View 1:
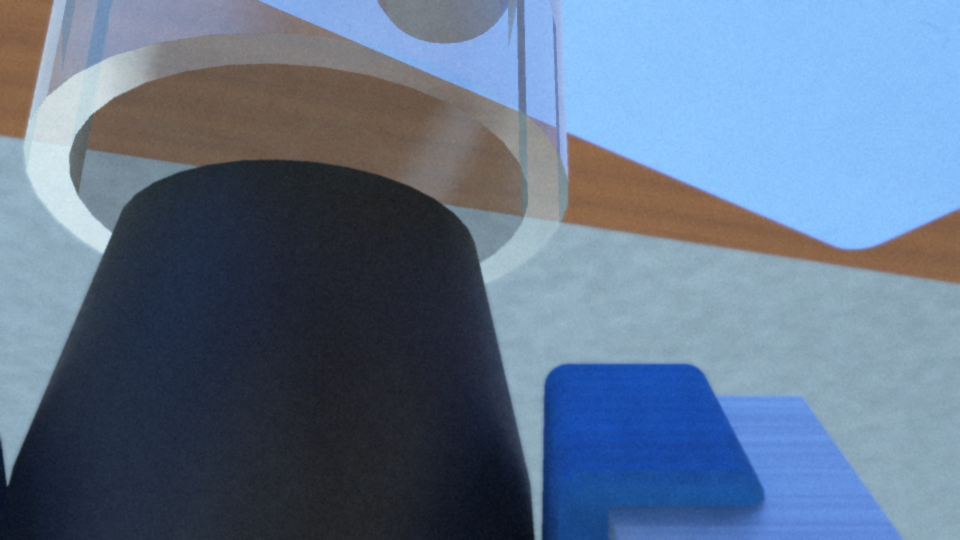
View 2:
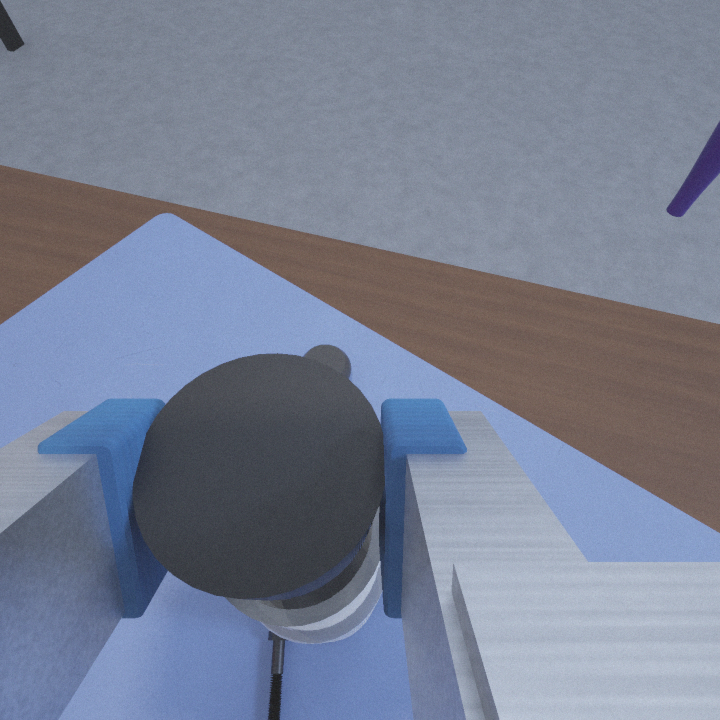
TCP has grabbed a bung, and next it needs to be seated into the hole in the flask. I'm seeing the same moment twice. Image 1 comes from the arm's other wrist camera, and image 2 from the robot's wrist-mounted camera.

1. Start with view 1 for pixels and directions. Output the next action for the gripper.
It's lined up and straight, so push it straight in.
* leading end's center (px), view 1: (300, 253)
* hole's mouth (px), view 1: (304, 200)
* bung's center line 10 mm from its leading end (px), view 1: (288, 394)
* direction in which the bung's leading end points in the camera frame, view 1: [0.00, -0.90, 0.44]
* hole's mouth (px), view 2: (295, 522)
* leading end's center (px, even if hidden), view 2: (293, 517)
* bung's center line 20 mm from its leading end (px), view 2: (277, 487)
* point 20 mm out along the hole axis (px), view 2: (281, 494)
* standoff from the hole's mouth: 4.1 mm
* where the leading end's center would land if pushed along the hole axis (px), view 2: (295, 522)
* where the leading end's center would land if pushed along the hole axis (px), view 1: (304, 200)
